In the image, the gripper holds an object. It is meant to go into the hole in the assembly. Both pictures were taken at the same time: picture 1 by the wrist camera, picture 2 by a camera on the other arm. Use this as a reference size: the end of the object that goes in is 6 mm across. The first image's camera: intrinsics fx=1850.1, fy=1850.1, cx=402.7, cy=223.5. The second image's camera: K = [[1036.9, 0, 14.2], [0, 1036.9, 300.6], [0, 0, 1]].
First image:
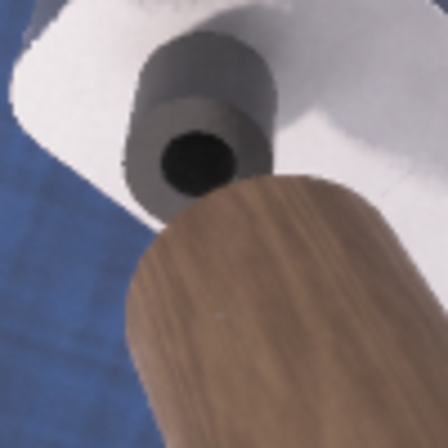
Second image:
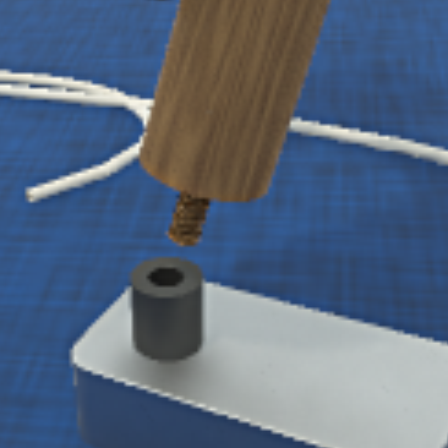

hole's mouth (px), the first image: [198, 166]
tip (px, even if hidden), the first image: [227, 223]
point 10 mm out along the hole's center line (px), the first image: [192, 218]
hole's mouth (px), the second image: [166, 276]
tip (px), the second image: [182, 238]
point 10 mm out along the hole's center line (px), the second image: [165, 231]
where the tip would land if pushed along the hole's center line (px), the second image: [183, 277]
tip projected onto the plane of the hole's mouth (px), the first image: [231, 178]
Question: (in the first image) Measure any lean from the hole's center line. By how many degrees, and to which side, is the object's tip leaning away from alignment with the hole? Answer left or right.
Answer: 16 degrees, left
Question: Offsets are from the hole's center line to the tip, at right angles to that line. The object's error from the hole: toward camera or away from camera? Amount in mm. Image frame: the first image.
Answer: Away from camera, 0.9 mm.
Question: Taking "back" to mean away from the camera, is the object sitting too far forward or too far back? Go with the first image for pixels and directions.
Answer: too far back
